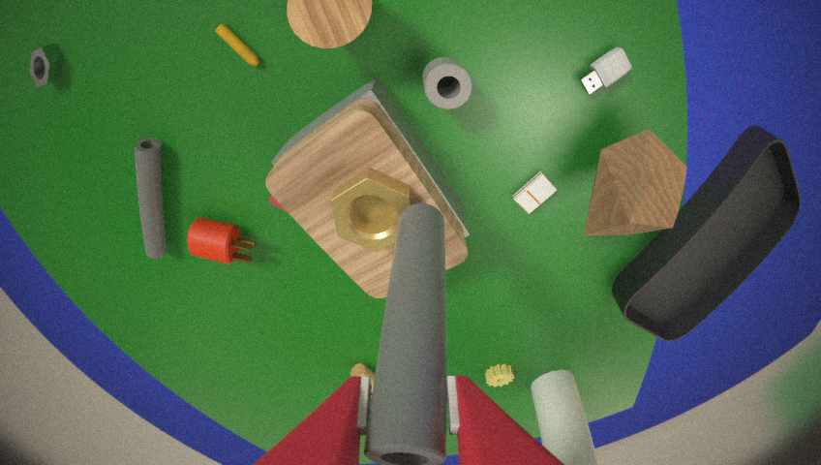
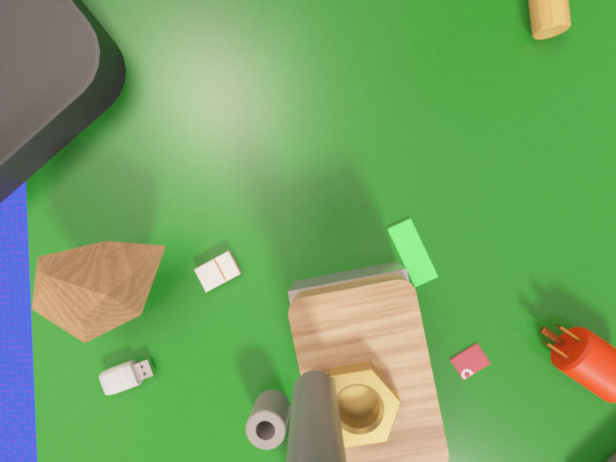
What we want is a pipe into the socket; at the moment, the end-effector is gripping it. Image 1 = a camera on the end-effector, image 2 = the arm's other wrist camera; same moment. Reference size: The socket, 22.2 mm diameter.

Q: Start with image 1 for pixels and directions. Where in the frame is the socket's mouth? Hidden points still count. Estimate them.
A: (371, 218)

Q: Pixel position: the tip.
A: (421, 222)

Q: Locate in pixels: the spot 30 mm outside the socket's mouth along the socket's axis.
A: (365, 258)

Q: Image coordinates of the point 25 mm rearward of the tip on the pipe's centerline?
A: (419, 256)

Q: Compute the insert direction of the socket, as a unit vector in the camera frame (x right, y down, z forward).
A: [0.00, -0.59, 0.81]

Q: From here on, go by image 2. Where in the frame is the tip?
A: (314, 391)

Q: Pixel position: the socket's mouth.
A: (358, 409)

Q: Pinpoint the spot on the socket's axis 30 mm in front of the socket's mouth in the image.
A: (362, 443)

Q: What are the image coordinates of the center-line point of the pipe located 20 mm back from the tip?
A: (315, 412)

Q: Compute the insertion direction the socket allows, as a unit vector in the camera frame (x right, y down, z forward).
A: [0.07, -0.03, 1.00]

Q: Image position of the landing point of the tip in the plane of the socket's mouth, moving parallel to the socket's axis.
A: (314, 389)

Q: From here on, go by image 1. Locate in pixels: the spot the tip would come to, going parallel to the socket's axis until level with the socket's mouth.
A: (421, 219)

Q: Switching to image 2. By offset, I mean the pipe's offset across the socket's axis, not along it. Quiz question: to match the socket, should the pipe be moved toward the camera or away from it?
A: Away from it

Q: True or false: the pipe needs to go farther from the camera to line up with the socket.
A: True

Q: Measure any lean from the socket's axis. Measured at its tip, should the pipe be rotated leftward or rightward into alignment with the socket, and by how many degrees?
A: Rightward, 3°

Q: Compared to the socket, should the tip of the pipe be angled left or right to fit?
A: Right.

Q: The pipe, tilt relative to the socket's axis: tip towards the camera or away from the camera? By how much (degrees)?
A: 1° towards
